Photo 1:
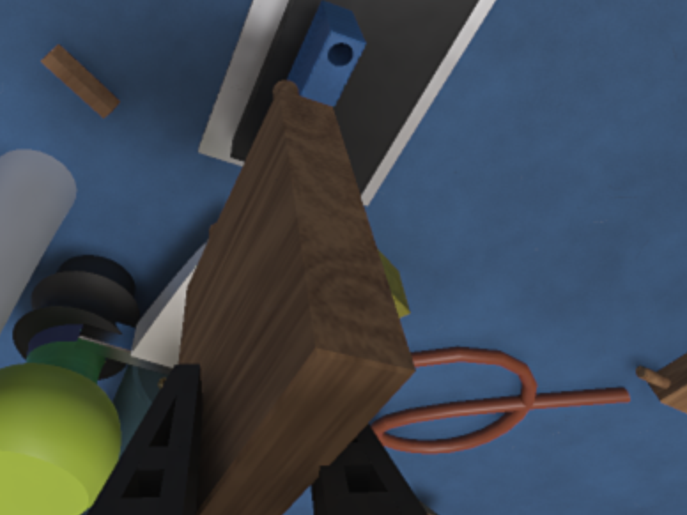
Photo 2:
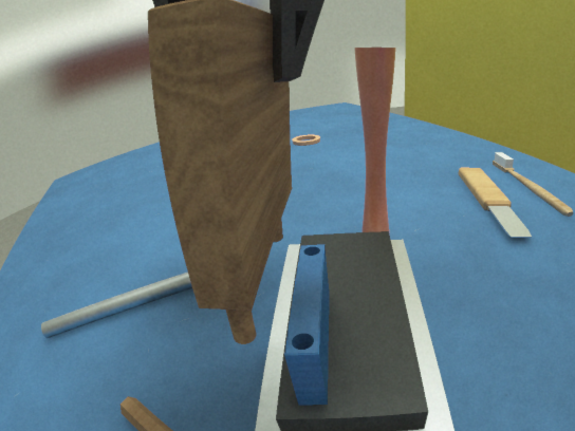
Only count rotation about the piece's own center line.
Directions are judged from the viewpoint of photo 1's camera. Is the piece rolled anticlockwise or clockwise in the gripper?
Clockwise

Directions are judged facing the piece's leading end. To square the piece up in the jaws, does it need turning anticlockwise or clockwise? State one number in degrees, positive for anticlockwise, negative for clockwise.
-21.7

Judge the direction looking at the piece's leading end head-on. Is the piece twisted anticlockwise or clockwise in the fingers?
Anticlockwise

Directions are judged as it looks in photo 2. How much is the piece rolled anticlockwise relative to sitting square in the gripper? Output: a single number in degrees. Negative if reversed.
-21.7
